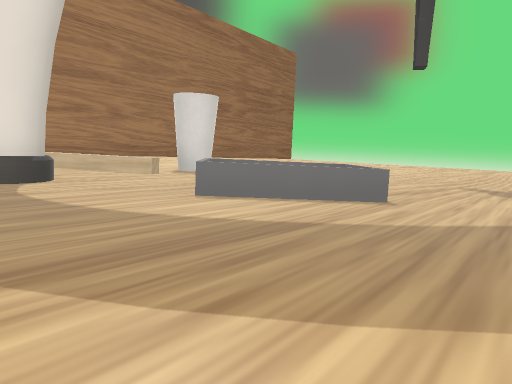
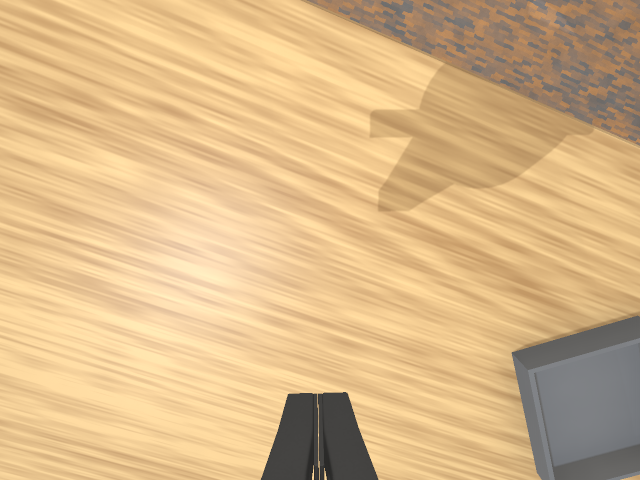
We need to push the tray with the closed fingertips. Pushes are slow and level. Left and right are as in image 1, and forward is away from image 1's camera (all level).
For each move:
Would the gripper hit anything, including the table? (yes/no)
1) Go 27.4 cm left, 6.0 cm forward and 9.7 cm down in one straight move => yes
